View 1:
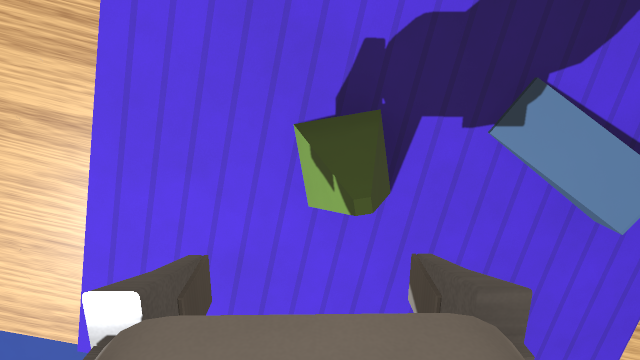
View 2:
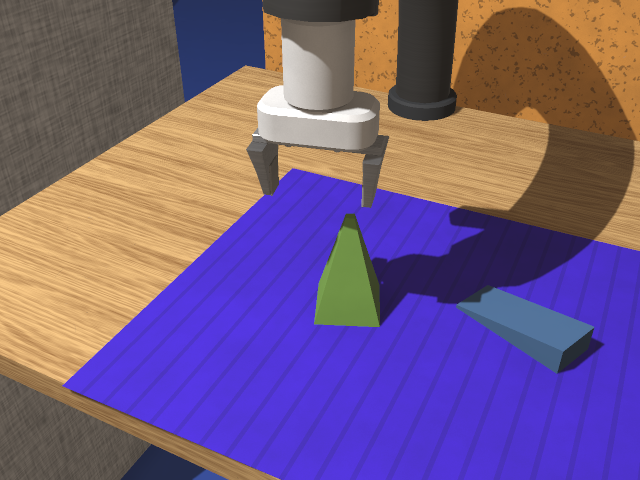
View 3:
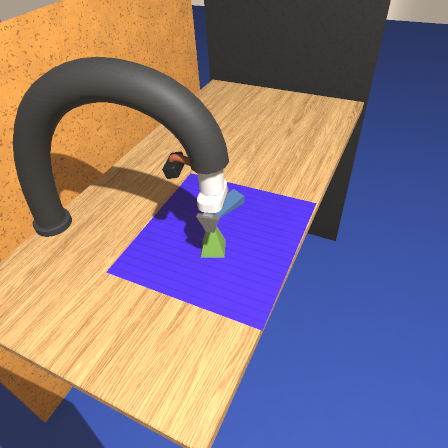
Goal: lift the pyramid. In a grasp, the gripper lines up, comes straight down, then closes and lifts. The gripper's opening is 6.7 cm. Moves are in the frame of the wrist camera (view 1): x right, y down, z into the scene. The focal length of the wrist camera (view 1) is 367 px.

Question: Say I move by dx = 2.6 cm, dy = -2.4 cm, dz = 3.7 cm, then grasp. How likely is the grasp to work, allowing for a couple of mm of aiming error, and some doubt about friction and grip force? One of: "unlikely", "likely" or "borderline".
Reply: likely

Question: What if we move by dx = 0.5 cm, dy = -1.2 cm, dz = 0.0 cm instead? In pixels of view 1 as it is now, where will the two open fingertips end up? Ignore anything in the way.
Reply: [225, 241] and [423, 240]

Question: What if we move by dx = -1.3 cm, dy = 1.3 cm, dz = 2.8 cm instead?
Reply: [198, 292] and [361, 291]

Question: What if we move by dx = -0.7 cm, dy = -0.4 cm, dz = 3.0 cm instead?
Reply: [215, 249] and [375, 248]

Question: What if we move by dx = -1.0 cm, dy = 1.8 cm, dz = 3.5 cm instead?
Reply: [212, 297] and [367, 296]

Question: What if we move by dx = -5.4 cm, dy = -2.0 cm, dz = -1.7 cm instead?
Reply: [6, 226] and [240, 225]

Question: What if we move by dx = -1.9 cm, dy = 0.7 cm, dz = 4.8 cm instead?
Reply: [200, 264] and [343, 263]

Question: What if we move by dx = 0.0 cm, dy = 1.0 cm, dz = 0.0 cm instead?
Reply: [210, 307] and [409, 305]
